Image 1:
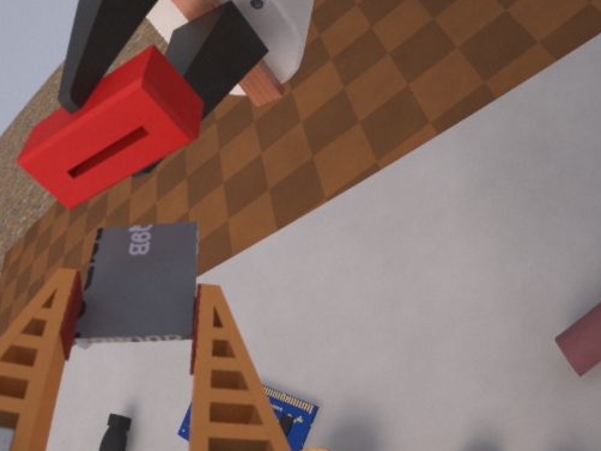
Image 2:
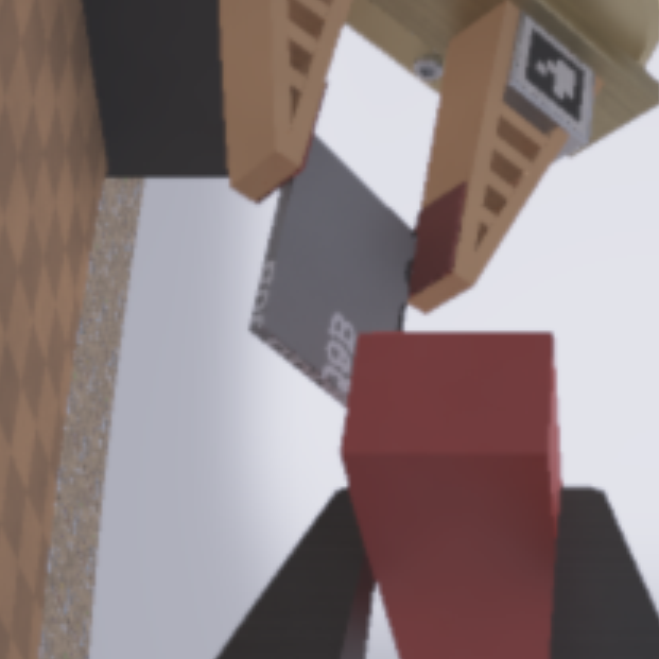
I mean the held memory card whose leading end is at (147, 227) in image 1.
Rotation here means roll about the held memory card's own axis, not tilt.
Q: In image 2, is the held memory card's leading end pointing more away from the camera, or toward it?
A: Toward
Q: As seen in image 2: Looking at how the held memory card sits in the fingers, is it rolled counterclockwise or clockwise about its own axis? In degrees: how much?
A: 12 deg clockwise
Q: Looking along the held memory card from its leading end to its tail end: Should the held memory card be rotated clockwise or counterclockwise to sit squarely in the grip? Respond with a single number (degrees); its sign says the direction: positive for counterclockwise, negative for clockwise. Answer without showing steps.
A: +12
